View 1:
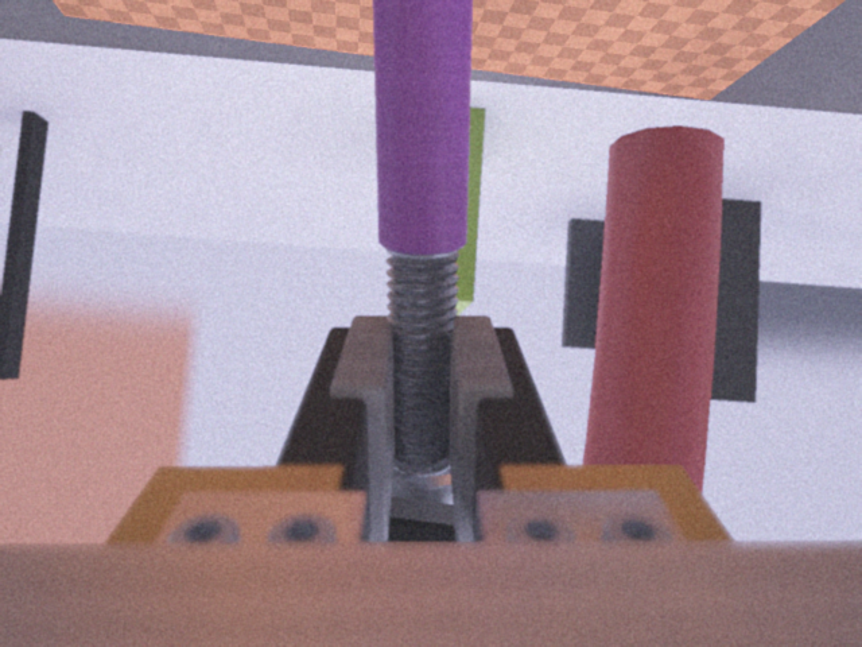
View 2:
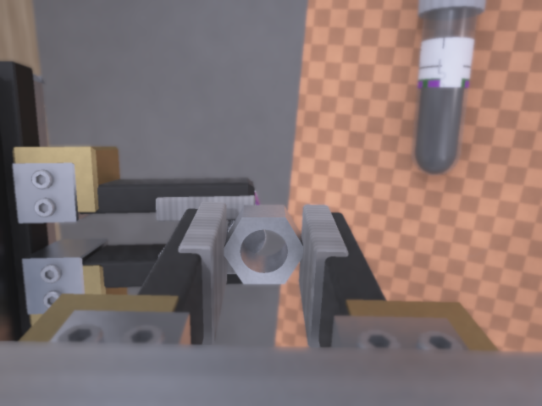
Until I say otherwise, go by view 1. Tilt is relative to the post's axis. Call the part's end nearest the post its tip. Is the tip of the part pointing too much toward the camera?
No
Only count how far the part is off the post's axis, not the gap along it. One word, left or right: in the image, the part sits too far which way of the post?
right
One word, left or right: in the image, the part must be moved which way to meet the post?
left
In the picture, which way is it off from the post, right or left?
right
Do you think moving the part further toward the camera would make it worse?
No
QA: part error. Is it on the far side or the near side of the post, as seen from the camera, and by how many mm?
Far side, 5.0 mm
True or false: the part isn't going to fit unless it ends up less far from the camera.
True
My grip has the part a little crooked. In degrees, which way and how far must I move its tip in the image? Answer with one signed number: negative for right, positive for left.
10°
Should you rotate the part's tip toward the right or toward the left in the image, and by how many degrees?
Toward the left, 10°
